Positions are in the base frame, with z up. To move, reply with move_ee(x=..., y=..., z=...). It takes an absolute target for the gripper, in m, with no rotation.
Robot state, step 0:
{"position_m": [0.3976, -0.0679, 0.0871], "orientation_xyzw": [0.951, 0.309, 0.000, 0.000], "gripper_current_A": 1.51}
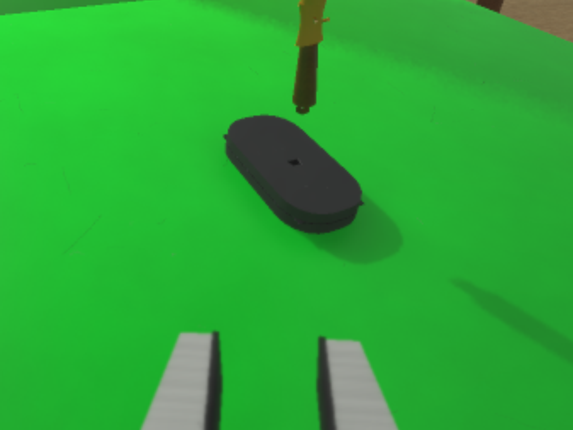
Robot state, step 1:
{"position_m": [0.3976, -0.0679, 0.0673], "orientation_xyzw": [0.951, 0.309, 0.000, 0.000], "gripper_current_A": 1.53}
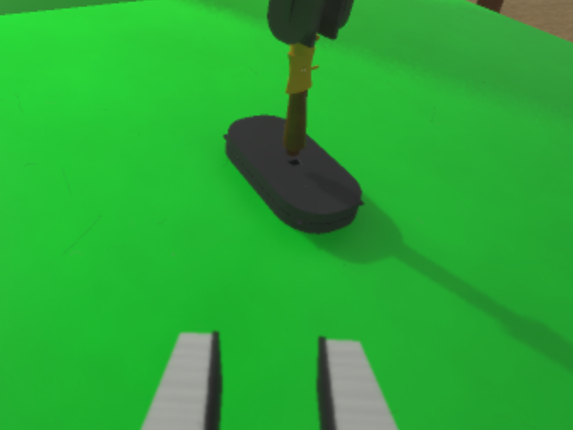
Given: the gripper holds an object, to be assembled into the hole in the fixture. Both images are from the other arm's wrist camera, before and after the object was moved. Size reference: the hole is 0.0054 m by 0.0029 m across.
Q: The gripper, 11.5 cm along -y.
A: move_ee(x=0.3976, y=-0.1829, z=0.0673)
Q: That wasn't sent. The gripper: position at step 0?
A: [0.3976, -0.0679, 0.0871]
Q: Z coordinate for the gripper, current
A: 0.0673 m
